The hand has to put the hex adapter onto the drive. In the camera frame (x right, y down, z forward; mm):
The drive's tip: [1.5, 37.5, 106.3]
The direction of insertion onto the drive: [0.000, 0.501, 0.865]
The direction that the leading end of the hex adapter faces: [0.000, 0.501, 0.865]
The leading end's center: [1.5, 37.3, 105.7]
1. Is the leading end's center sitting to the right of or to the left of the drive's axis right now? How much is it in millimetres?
Right, 0.1 mm
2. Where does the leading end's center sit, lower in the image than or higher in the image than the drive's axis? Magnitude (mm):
Lower, 0.1 mm
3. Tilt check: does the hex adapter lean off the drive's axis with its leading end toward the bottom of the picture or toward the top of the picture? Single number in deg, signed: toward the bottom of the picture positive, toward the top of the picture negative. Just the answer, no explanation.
0
